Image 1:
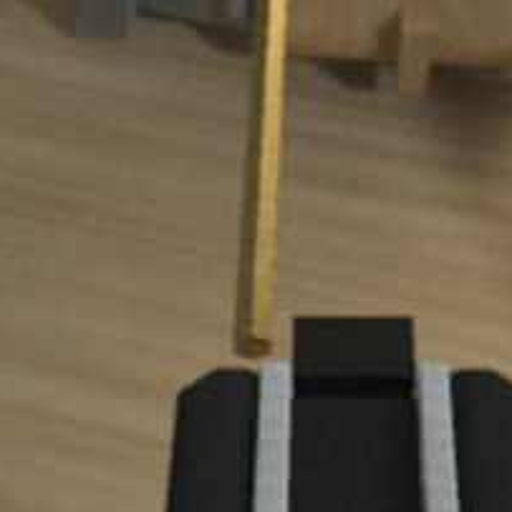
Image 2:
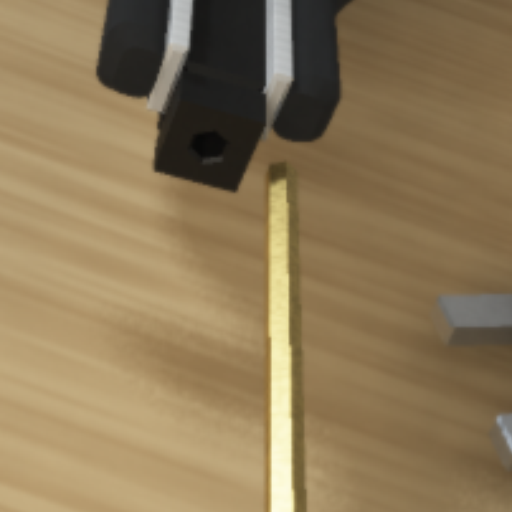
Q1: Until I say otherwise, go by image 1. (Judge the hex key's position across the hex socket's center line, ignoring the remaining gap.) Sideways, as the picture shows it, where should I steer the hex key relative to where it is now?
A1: Further right

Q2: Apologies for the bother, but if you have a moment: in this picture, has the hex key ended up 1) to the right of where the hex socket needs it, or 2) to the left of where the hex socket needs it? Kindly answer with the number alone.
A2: 2
